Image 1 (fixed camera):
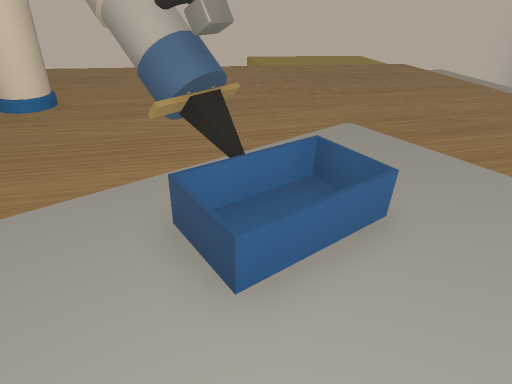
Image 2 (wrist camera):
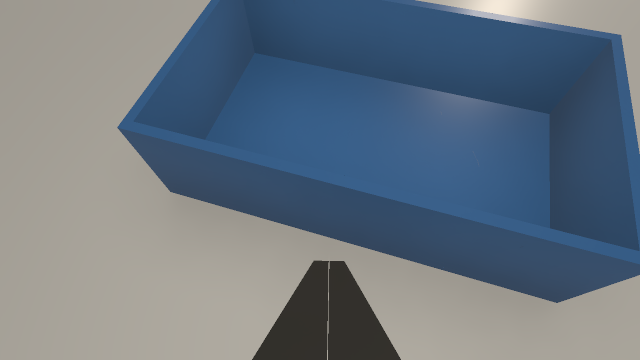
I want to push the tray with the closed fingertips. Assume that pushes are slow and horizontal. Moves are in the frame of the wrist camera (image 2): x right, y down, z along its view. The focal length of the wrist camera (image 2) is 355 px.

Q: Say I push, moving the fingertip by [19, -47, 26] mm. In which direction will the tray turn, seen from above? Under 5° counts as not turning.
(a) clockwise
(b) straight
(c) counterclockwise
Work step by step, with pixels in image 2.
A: The push goes from [328, 268] to [373, 137].
In image 2, it goes mostly up.
The center of mass is at [376, 129]. Projected to the push's height, it's at [380, 110].
The push's line passes through the center of mass.
Pushing up, through the center of mass, slides it with almost no turn.
Answer: b

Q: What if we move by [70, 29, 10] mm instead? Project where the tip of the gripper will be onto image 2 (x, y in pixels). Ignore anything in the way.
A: [521, 341]

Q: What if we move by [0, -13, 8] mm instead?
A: [328, 226]

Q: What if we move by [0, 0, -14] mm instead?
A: [330, 280]

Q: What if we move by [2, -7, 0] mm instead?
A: [335, 246]

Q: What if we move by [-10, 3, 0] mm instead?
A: [299, 278]

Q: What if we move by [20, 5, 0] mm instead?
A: [387, 282]
